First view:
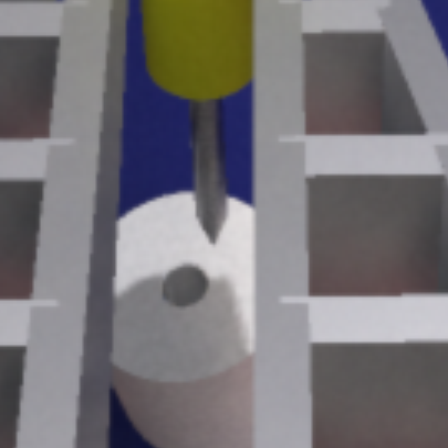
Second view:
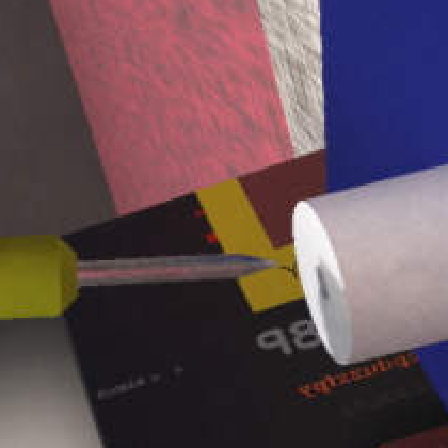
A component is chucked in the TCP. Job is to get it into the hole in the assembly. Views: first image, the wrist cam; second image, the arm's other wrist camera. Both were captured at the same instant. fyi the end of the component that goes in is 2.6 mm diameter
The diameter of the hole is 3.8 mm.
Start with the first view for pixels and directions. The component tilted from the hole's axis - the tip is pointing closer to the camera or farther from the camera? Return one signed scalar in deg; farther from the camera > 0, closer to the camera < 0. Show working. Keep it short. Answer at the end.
If it were straight, the component would be seen about 32° from end-on
It's seen about 37° from end-on
Its rear end leans 37 - 32 = 5° farther from the camera, so its tip points closer to the camera
So: -5
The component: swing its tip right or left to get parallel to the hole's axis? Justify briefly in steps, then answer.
Tip at (213, 243)
20 mm back along its center line: (204, 82)
If it were straight, that would be at (164, 111)
The difference has a component of 48.2 px right
At about 13.25 px/mm, that's 48.2 / 13.25 = 3.6 mm
Its rear end leans asin(3.6 / 20) = 10° that way, so its tip points left
So: right
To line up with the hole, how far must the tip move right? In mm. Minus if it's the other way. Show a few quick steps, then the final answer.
Tip at (213, 243), hole at (184, 284)
Gap along the axis ≈ 4.2 mm
Pushed straight in, it lands at (222, 268)
Its miss has a component of 41.8 px right
Scale that way ≈ 12.01 px/mm
Offset = 41.8 / 12.01 = 3.5 mm
So: -3.5
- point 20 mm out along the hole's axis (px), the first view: (133, 159)
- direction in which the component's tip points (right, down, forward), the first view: [0.02, 0.73, 0.68]
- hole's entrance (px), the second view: (321, 283)
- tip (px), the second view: (276, 263)
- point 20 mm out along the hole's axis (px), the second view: (136, 329)
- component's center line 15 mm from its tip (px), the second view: (133, 271)
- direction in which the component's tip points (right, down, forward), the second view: [1.00, -0.05, -0.05]
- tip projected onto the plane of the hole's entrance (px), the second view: (316, 253)
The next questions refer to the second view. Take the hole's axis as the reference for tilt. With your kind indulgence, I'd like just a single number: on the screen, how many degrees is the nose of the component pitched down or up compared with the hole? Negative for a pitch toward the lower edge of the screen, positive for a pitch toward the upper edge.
-11°
